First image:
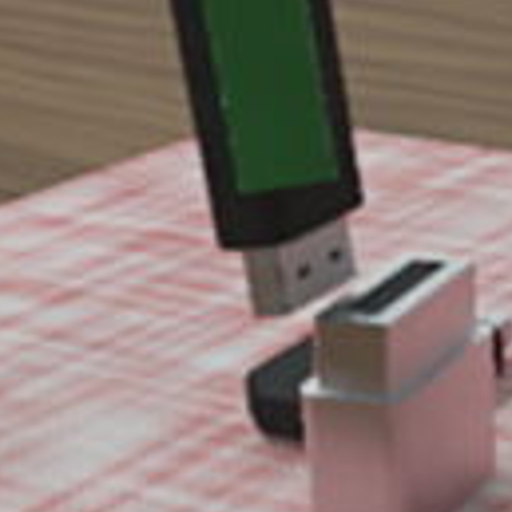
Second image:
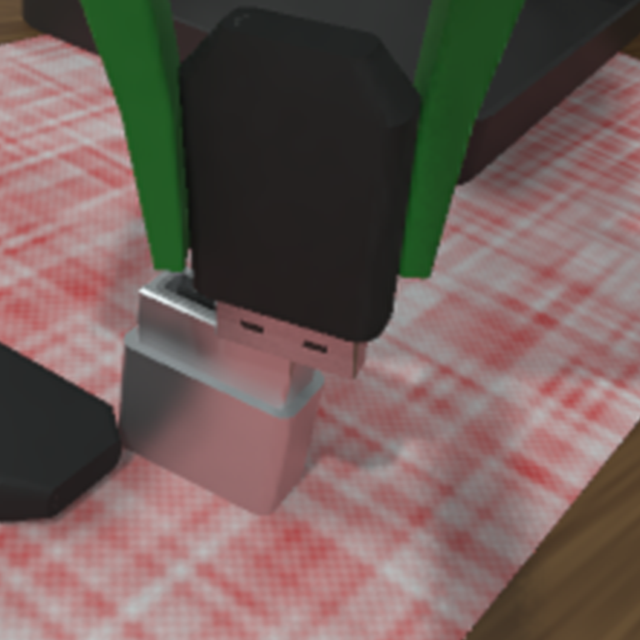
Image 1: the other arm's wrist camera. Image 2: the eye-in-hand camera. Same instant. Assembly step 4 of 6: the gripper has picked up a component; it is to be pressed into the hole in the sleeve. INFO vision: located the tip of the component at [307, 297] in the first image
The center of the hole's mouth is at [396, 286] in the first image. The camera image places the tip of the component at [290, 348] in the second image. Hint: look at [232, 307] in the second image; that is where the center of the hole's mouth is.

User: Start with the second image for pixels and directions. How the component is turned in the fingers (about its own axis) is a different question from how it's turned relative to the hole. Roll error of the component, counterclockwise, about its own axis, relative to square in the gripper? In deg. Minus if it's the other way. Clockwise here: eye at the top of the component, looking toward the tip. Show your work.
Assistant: Across its tip, its midline runs from [222, 326] to [360, 370]
Square in the fingers, that would run from [214, 346] to [365, 350]
So it's rolled about 23° clockwise
So: -23
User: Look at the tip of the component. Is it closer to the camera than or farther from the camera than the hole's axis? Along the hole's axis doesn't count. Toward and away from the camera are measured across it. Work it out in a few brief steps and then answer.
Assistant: The second image: tip at [290, 348], hole at [232, 307]
The first image: tip at [307, 297], hole at [396, 286]
Let g be the gap along the axis, d the offset away from the second image's camera, and s the offset to the right in the second image
s ≈ 9.8 mm
In the second image it looks -4.5 mm out along the axis: 0.83 g + 0.55 d - 0.02 s = -4.5
In the first image it looks -11.5 mm across the axis (right is positive): 1.0 d - 0.06 s = -11.5
Solving: g = 2.0 mm, d = -10.9 mm
So: closer
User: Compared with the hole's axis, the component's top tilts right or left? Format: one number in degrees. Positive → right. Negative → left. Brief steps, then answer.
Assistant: Tip at [290, 348]
30 mm back along its center line: [295, 167]
If it were straight, that would be at [329, 157]
The difference has a component of 32.5 px left
At about 8.0 px/mm, that's 32.5 / 8.0 = 4.1 mm
Its top leans asin(4.1 / 30) = 8° that way, so its tip points right
So: -8
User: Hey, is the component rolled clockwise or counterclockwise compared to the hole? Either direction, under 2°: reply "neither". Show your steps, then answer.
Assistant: Across its tip, its midline runs from [222, 326] to [360, 370]
Matched to the hole, that would run from [225, 323] to [358, 374]
So it's rolled about 4° counterclockwise
So: counterclockwise
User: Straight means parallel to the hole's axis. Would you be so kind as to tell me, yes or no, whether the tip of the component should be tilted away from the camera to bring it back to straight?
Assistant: No
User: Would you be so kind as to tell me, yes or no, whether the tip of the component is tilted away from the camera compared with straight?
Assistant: Yes
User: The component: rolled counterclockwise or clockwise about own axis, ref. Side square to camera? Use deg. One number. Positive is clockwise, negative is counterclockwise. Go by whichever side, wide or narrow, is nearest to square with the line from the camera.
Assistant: 23
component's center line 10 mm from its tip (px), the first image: [293, 221]
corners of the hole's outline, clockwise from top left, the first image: [337, 311], [413, 258], [451, 262], [378, 316]
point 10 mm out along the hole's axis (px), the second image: [240, 252]
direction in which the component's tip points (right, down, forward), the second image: [-0.02, 0.66, 0.75]
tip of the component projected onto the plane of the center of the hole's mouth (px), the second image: [287, 359]
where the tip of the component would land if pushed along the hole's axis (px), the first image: [308, 313]
